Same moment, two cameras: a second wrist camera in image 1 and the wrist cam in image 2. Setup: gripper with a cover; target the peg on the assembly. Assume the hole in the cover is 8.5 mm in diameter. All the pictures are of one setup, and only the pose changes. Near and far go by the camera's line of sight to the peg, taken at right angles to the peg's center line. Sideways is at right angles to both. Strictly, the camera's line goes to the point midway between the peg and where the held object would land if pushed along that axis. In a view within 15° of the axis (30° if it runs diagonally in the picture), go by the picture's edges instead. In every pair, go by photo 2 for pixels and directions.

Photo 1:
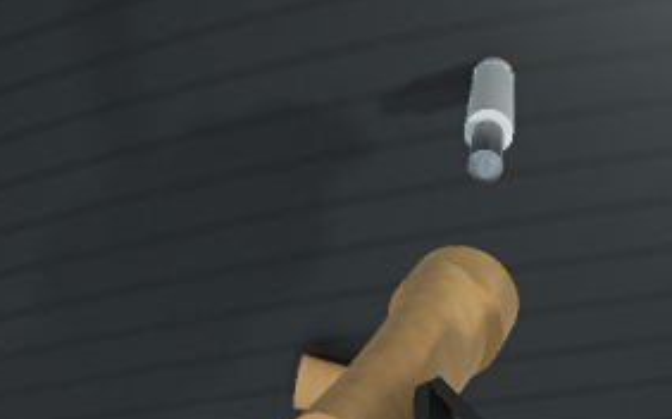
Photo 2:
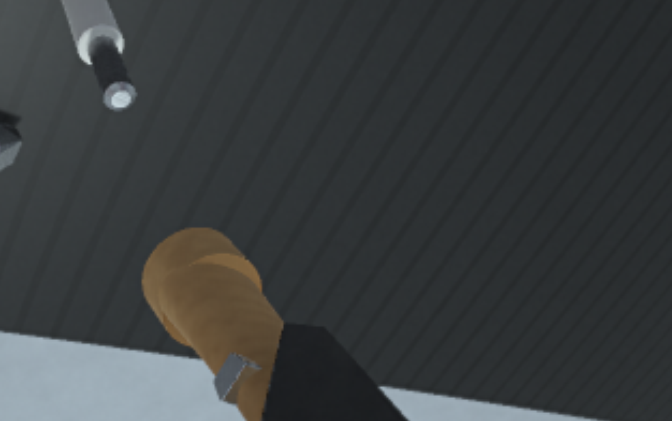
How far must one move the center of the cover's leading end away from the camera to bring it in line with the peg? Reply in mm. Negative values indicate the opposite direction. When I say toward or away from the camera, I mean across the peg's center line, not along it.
1.6
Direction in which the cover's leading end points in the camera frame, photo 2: [-0.42, -0.58, 0.70]

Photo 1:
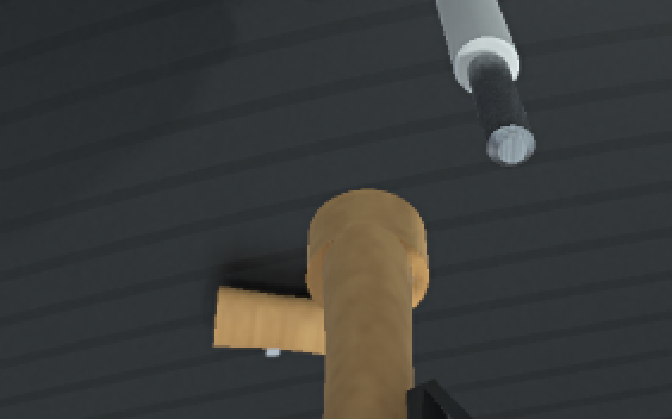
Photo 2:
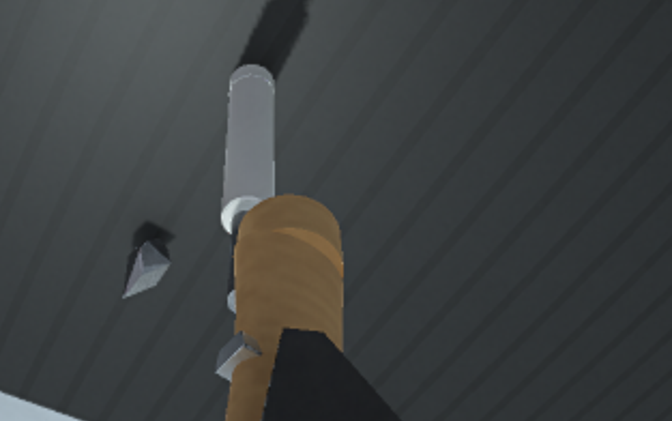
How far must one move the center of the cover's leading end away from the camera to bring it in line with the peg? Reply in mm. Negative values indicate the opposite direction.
24.4
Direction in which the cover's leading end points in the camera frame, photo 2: [0.03, -0.72, 0.70]

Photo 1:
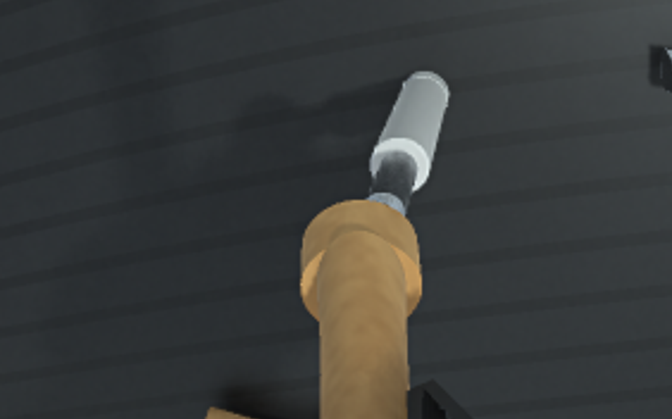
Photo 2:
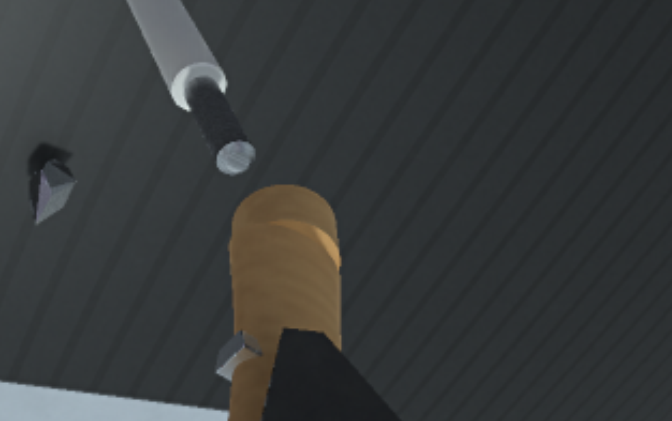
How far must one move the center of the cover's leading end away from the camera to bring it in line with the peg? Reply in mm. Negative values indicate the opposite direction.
-1.4
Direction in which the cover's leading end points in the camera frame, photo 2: [0.00, -0.75, 0.66]
